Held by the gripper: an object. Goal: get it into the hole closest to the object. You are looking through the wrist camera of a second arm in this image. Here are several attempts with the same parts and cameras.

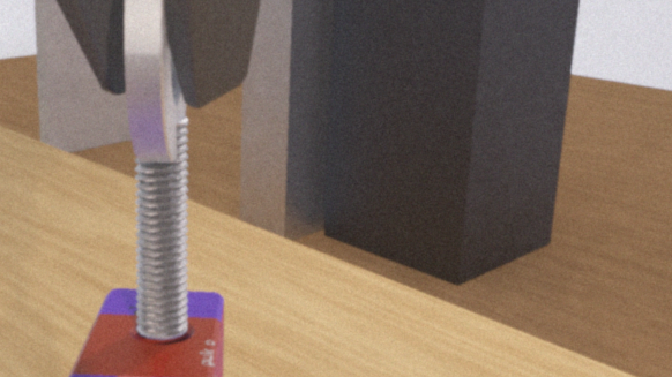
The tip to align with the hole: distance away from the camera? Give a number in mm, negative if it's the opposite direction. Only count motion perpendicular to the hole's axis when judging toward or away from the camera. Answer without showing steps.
0.0

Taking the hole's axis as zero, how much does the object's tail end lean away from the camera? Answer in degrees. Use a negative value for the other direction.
0

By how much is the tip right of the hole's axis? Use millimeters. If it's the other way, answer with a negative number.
0.0

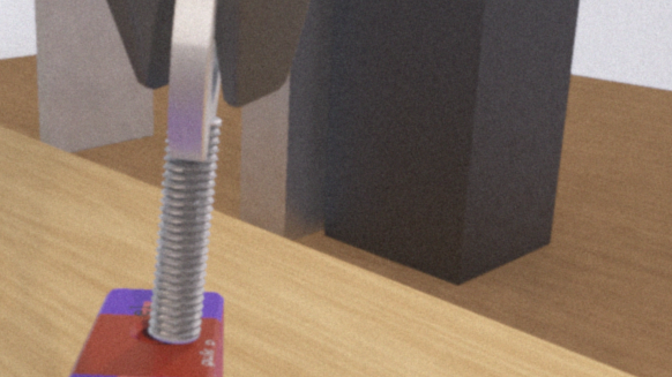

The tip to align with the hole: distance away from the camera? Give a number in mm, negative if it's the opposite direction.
+3.0

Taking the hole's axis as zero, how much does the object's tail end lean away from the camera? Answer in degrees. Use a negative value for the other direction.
+2

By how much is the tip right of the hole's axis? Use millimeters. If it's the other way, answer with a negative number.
+1.8

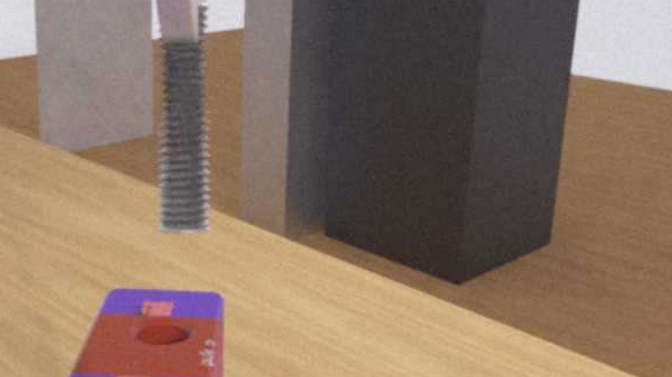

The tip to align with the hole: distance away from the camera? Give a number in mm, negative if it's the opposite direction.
+1.0

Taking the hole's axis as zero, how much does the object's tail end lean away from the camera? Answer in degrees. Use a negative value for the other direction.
+10

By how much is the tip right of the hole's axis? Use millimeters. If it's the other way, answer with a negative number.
+3.4

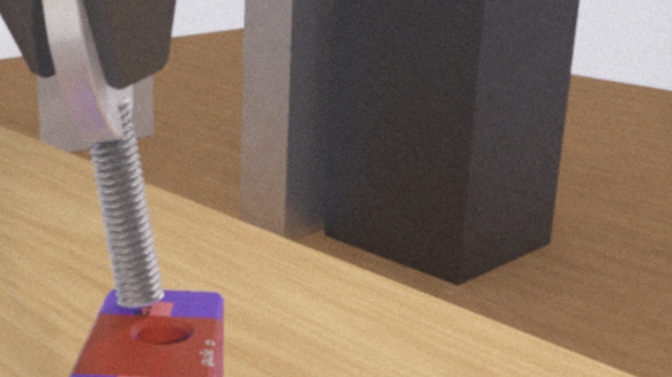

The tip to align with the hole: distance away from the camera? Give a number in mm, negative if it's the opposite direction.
-10.5

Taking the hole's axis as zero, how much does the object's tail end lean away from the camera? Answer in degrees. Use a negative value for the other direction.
+2

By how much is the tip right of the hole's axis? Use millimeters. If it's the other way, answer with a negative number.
-3.4

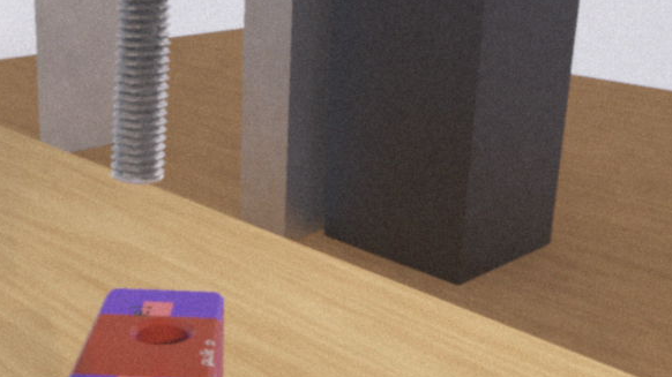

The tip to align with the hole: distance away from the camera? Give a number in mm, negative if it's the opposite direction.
+0.7

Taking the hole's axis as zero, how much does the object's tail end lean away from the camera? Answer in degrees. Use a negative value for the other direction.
-1

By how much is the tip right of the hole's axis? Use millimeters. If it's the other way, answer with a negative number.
-3.6

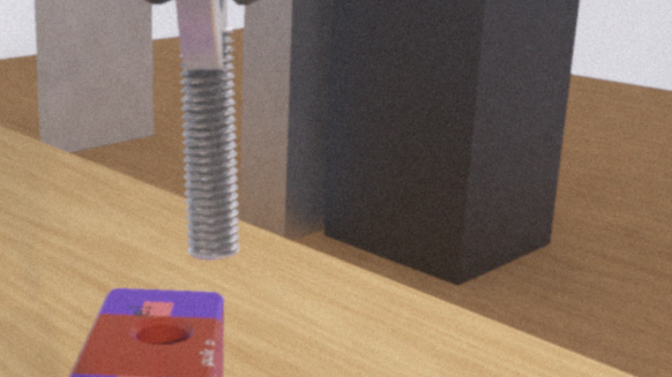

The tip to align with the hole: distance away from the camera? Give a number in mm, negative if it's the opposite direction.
+1.5

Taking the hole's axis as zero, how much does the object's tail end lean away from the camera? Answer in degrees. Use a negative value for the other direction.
+2

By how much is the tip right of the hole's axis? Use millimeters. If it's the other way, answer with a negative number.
+7.8
